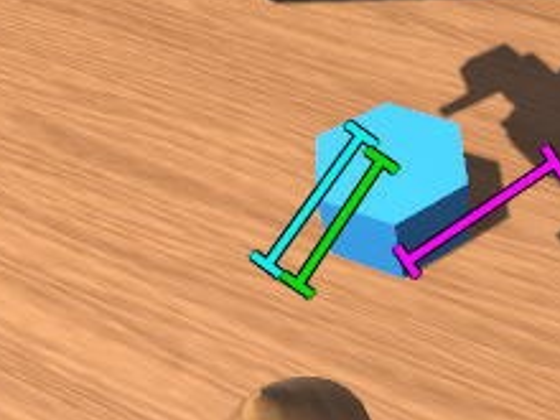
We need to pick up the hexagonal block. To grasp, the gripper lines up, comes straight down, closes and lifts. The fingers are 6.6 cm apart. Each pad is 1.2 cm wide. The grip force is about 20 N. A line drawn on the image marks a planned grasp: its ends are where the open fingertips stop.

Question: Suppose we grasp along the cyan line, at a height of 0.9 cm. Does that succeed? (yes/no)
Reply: no
